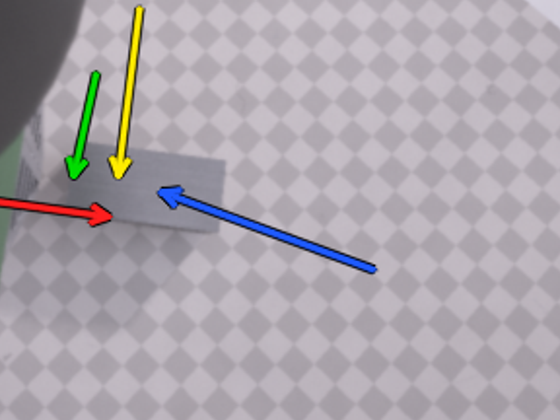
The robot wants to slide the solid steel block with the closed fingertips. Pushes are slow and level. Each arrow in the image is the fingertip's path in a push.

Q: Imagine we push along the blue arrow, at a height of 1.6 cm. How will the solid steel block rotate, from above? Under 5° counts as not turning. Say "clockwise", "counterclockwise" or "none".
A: none
